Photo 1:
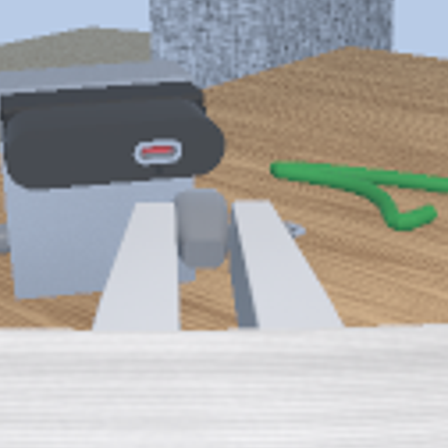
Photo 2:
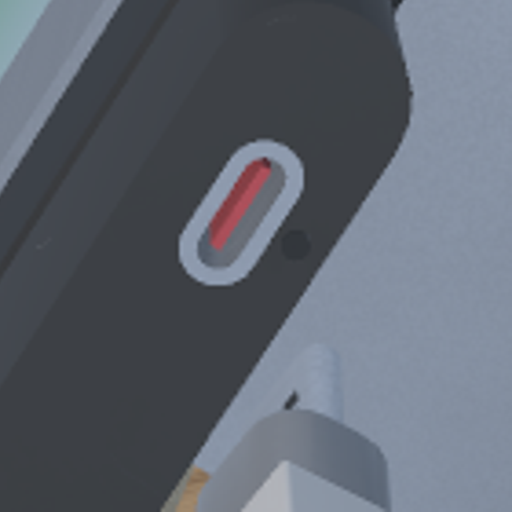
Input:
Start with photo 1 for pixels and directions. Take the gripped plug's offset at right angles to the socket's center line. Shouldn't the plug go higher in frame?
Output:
Yes
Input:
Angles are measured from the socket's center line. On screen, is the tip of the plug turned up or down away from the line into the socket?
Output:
up
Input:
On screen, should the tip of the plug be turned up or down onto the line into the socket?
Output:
down
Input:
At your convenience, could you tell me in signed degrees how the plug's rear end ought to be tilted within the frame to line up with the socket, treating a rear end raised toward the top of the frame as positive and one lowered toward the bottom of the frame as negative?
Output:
+5°
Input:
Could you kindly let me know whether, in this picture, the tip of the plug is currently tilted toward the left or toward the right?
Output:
The tip is tilted toward the right.
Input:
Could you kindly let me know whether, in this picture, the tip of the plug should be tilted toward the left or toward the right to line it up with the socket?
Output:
The tip should be tilted toward the left.
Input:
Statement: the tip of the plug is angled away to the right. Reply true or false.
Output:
true
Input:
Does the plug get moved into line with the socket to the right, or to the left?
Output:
left
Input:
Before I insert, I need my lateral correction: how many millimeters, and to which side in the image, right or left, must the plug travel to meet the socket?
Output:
2.6 mm, left
